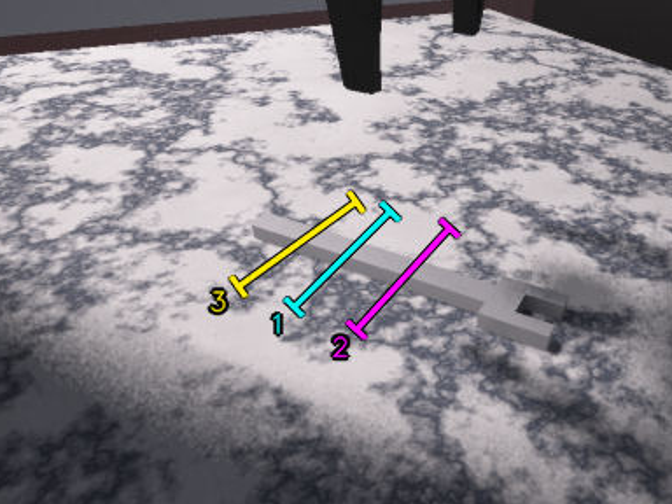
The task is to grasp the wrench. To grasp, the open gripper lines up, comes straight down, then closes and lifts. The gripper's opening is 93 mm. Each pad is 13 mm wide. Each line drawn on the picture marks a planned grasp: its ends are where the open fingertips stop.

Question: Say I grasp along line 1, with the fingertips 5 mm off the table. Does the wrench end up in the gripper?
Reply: Yes.
